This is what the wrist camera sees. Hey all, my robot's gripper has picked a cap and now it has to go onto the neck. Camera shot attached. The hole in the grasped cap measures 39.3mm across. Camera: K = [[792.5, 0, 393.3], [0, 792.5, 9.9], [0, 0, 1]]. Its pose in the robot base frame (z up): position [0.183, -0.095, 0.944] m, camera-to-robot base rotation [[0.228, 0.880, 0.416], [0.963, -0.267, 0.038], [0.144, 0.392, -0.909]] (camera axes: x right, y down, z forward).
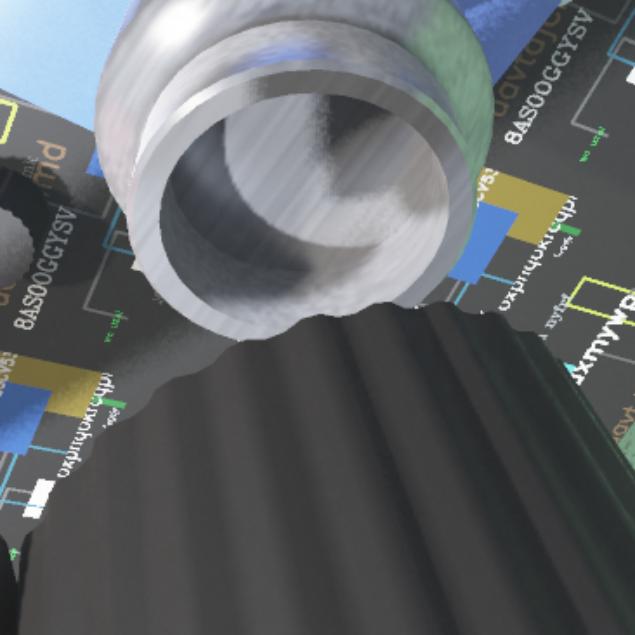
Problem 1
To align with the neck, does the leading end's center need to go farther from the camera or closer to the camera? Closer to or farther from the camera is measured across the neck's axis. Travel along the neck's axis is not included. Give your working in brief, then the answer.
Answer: Leading end at (327, 525), neck at (308, 219)
Gap along the axis ≈ 29.8 mm
Pushed straight on, it lands at (309, 266)
Its miss has a component of 46.6 px farther from the camera
Scale that way ≈ 7.21 px/mm
Offset = 46.6 / 7.21 = 6.5 mm
=> Closer
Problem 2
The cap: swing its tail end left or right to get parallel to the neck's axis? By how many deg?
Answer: 11° left
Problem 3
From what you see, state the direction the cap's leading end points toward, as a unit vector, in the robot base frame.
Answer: [-0.08, -0.18, -0.98]
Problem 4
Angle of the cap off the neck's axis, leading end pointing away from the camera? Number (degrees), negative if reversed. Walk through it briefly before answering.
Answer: If it were straight, the cap would be seen about 56° from end-on
It's seen about 59° from end-on
Its tail end leans 59 - 56 = 3° farther from the camera, so its leading end points closer to the camera
=> -3
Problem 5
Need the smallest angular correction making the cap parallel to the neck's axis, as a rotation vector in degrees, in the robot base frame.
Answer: [11, -5, 0]
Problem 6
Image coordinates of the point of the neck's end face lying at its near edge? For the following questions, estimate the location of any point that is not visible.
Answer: (297, 70)
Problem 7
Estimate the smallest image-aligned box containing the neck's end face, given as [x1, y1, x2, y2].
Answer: [134, 70, 472, 346]
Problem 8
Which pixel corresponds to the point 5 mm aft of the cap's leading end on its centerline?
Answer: (345, 590)
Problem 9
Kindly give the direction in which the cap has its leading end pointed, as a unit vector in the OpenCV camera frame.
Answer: [-0.34, -0.41, 0.85]
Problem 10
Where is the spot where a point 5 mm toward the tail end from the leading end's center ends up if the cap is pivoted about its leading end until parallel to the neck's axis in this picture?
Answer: (332, 592)
